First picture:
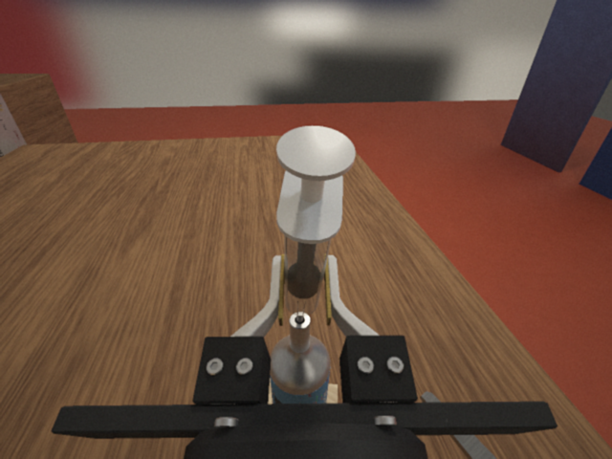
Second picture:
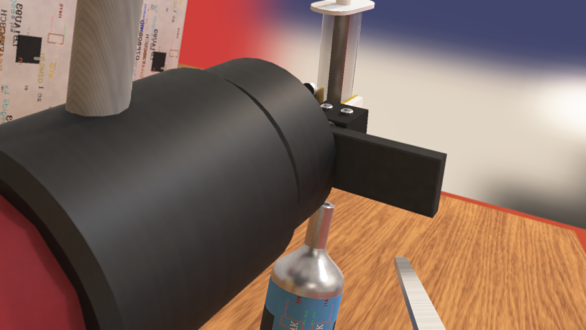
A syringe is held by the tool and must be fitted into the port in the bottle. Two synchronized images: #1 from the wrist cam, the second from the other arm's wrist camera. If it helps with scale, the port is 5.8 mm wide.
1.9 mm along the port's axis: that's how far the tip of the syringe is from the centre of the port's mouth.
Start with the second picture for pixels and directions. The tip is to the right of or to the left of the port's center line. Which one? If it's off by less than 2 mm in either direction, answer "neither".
neither

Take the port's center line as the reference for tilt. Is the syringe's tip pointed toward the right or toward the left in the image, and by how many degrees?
Toward the right, 5°

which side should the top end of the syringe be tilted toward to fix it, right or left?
right

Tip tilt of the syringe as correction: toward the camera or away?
As correction, the tip should be tilted 17° toward the camera.

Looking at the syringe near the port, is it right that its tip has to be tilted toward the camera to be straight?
Yes

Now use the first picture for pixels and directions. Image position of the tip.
(299, 319)

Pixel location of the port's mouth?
(299, 319)

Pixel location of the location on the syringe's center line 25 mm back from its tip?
(301, 298)

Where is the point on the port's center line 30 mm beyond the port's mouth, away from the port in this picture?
(300, 276)

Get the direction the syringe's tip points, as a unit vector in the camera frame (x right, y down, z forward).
[-0.05, 0.61, 0.79]

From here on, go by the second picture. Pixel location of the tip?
(323, 200)

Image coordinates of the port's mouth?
(323, 203)

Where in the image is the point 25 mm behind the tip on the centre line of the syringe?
(328, 152)

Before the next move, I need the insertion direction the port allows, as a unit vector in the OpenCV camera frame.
[-0.19, 0.96, 0.20]

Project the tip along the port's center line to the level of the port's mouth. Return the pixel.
(322, 203)

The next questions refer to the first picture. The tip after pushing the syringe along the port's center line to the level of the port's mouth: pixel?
(299, 321)

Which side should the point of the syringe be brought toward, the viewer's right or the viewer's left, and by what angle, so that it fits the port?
The viewer's right, 2°

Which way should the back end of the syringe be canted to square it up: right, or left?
It should be canted left.
